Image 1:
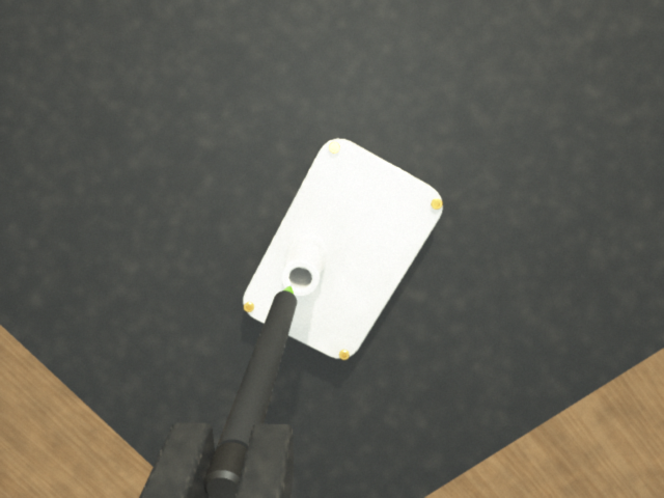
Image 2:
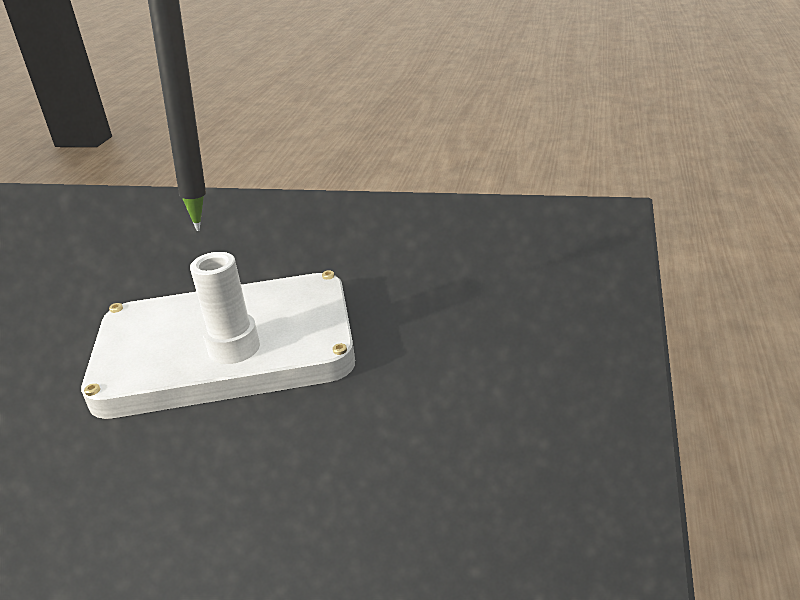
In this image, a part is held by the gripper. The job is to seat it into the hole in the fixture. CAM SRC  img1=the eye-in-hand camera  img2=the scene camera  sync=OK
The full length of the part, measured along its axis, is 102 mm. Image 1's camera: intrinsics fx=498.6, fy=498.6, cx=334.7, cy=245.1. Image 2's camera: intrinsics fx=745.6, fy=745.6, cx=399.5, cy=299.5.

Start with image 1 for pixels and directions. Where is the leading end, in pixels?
x=290, y=285

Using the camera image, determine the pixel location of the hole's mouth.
x=300, y=278

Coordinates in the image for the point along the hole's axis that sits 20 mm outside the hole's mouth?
x=295, y=296

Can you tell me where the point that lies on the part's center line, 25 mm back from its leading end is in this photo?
x=280, y=315

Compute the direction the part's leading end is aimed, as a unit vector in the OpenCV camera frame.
[0.06, -0.36, 0.93]

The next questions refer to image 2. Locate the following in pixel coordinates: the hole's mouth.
x=212, y=262

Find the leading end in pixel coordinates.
x=198, y=230

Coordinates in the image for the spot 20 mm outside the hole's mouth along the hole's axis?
x=199, y=214

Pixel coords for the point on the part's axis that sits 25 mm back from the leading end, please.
x=188, y=164

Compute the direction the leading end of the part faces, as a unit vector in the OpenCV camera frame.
[-0.01, 0.85, 0.53]

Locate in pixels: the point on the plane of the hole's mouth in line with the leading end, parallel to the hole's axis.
x=207, y=267

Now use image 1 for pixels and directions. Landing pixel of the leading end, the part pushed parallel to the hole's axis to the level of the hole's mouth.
x=294, y=272

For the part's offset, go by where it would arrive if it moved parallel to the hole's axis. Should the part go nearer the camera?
No

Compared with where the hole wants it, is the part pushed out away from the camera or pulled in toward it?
Pulled in

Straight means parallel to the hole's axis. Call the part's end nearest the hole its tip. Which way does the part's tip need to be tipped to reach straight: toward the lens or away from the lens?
Away from the lens, by 5°.

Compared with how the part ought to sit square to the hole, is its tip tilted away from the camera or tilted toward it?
Toward it

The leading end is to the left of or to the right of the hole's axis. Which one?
left

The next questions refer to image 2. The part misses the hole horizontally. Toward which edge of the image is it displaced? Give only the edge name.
left

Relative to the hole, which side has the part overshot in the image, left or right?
Left

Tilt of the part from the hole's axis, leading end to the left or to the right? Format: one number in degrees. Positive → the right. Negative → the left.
-5
